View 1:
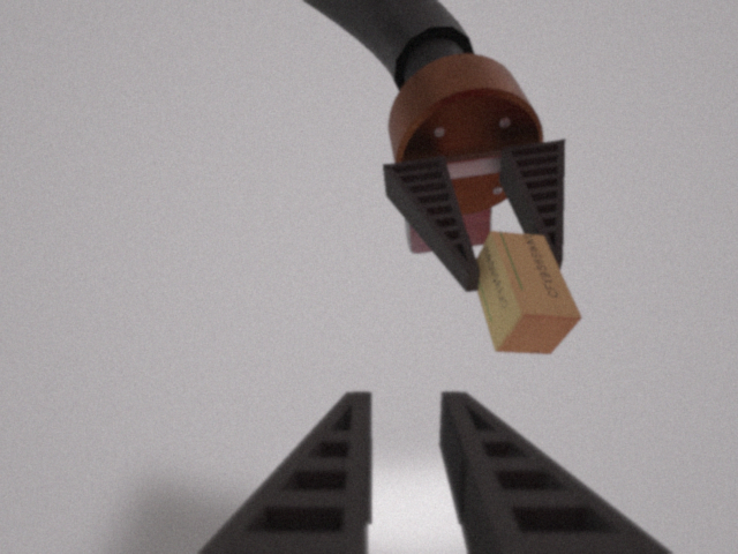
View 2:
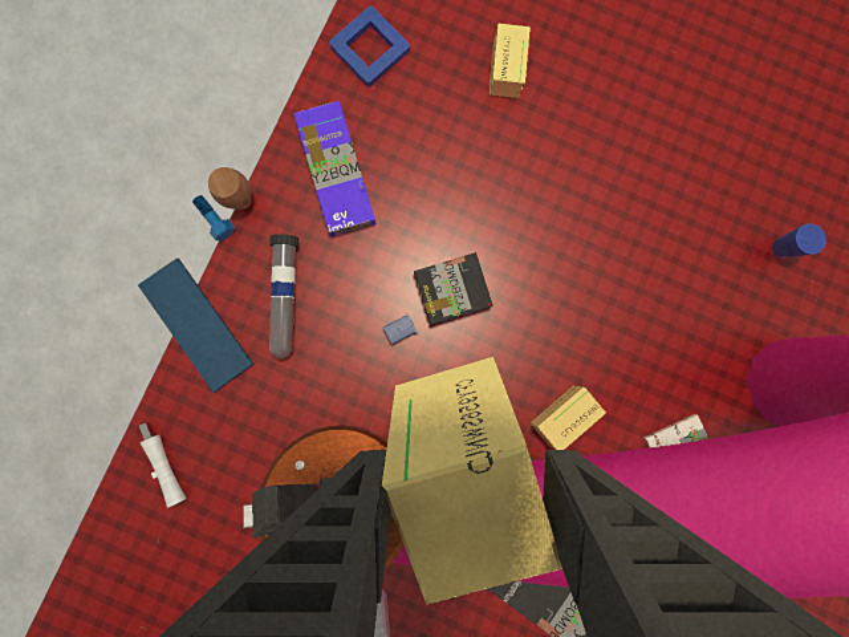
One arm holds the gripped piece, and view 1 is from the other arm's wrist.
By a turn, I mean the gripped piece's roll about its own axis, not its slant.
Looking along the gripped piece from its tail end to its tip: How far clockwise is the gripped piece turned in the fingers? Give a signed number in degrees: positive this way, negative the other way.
-18

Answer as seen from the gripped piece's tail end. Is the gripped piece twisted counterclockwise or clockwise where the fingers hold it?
Counterclockwise

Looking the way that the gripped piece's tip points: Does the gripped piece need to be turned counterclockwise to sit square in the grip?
No
